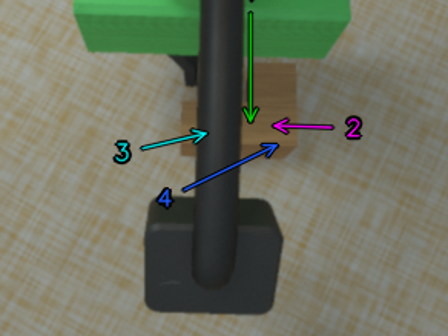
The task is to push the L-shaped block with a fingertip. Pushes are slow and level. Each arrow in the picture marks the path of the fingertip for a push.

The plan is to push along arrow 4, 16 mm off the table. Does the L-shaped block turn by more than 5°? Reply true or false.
true
